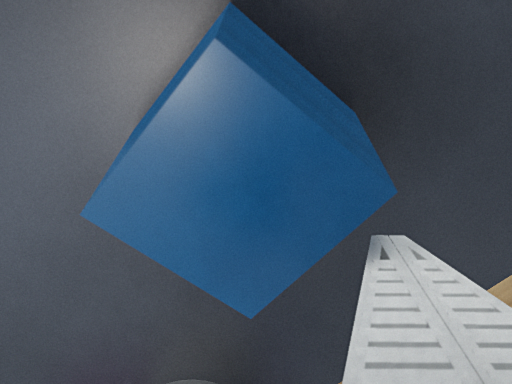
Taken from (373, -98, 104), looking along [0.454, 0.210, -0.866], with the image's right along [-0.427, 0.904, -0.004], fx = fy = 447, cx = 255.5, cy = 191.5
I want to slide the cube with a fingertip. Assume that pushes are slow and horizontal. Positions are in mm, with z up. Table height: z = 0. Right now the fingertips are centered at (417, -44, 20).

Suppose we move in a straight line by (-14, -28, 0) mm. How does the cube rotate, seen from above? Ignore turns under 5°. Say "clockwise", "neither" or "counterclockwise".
counterclockwise

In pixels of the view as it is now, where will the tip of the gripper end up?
(310, 148)

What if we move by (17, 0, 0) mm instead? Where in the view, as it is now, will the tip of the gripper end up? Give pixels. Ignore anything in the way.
(348, 295)

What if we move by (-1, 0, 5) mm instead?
(394, 256)

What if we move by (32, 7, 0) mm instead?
(342, 341)

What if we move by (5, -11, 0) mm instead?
(332, 244)
